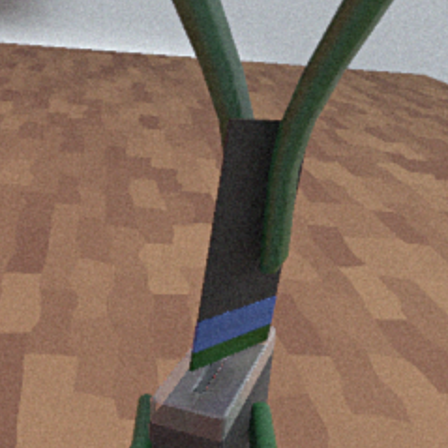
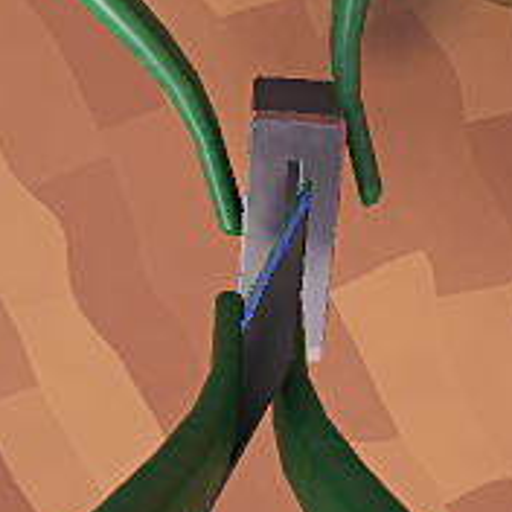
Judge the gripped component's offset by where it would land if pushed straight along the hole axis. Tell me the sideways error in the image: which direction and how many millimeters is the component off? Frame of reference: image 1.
Right, 2.1 mm
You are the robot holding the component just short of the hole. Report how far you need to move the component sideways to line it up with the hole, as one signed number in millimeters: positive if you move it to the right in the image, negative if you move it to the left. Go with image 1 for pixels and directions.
-2.1 mm
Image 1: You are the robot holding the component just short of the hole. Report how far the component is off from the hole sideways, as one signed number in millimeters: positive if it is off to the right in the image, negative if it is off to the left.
+2.1 mm
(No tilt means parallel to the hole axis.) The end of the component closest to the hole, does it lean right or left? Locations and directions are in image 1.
It leans left.
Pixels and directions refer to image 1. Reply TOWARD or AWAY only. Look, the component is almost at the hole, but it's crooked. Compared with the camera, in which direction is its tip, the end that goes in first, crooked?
TOWARD
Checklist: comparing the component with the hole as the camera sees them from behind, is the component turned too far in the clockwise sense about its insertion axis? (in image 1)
Yes
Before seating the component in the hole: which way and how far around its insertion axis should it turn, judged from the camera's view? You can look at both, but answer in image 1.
counterclockwise 19.5°
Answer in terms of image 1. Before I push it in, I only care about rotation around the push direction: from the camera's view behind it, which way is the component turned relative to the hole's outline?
Clockwise
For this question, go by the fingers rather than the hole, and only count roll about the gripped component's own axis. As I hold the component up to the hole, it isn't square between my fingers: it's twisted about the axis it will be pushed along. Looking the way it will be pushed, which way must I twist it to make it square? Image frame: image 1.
Counterclockwise
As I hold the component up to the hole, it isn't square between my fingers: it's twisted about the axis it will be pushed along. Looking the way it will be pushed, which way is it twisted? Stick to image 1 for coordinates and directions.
Clockwise
